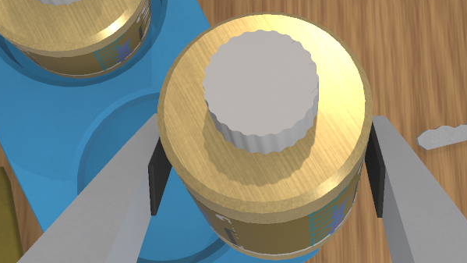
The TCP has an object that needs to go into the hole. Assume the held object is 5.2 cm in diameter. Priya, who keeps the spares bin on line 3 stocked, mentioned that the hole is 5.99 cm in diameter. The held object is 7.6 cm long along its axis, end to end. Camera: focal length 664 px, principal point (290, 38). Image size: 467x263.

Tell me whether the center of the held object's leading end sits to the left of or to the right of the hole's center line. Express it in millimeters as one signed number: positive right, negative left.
+34.6
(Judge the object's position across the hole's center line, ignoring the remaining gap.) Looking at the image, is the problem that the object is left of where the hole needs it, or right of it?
It's right of it.
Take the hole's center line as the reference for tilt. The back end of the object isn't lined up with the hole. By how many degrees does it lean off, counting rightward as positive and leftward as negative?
-12°
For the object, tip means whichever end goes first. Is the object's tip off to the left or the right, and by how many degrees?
The right, 12°
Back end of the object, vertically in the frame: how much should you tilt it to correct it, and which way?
17°, down
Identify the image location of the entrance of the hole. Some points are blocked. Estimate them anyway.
(167, 178)
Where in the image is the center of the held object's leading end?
(277, 177)
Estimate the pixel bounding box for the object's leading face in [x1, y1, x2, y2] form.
[203, 109, 351, 253]
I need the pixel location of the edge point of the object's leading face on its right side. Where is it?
(351, 172)
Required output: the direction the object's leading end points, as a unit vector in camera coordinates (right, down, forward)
[0.03, 0.47, 0.88]
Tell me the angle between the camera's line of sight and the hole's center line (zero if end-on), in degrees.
1 degree
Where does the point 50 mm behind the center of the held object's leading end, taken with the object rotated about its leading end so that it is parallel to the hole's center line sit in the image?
(311, 180)
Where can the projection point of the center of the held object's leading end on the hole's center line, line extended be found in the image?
(168, 179)
